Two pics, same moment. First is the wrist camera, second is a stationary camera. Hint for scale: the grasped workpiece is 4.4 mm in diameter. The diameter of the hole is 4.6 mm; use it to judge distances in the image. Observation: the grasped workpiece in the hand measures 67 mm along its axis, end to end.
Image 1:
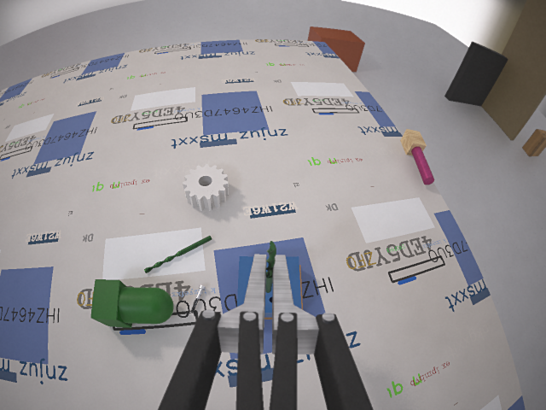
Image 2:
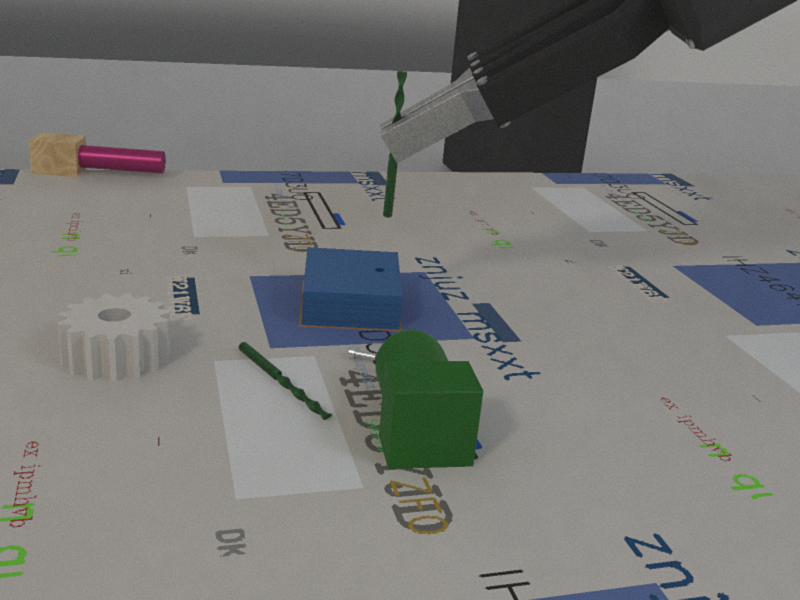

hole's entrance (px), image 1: (272, 299)
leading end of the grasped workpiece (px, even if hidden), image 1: (268, 289)
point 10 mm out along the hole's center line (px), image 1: (272, 296)
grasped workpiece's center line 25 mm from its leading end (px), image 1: (269, 277)
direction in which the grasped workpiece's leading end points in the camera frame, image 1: [-0.05, 0.56, 0.83]
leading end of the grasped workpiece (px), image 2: (387, 216)
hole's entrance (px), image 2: (379, 270)
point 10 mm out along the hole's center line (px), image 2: (381, 251)
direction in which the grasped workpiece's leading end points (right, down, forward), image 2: [-0.10, 0.89, 0.45]
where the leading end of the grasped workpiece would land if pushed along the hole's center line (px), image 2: (382, 273)
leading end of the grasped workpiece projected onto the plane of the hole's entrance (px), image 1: (267, 301)
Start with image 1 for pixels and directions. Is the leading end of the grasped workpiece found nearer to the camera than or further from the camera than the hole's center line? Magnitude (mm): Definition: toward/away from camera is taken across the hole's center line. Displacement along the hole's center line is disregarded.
nearer, 1.5 mm
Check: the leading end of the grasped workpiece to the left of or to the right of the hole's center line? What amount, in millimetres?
left, 3.2 mm
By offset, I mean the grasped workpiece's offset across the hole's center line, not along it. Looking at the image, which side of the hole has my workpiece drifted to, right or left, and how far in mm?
Left, 3.2 mm
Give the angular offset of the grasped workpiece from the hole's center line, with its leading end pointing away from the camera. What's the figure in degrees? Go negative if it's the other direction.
1.0
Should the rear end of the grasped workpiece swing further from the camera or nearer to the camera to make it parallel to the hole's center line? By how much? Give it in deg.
further, 1.0°
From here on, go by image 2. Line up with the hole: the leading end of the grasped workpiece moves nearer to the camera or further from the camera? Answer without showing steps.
further
